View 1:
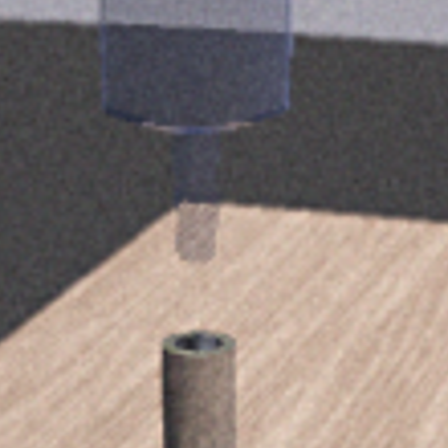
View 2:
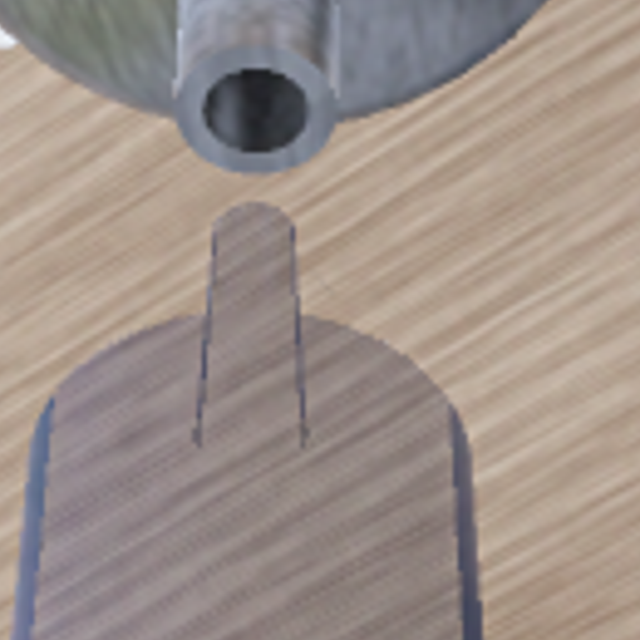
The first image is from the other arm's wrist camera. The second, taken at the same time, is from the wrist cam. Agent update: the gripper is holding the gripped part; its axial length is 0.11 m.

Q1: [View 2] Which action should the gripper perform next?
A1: It's lined up and straight, so slide it straight in.
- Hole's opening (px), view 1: [198, 342]
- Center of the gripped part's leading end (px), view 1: [197, 256]
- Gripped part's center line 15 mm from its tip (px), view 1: [196, 136]
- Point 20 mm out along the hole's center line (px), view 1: [196, 184]
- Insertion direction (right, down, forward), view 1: [-0.02, 0.91, 0.41]
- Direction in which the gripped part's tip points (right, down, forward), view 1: [-0.02, 0.91, 0.41]
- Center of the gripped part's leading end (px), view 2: [254, 234]
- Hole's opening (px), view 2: [256, 111]
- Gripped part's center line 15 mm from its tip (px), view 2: [251, 424]
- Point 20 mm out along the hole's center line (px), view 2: [252, 345]
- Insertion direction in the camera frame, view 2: [0.00, -0.62, 0.78]
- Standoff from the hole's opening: 11.0 mm
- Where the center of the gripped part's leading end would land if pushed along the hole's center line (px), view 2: [256, 111]
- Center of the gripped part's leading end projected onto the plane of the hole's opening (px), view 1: [198, 342]

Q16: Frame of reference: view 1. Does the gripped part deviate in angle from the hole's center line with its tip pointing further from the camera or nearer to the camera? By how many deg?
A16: 0 degrees
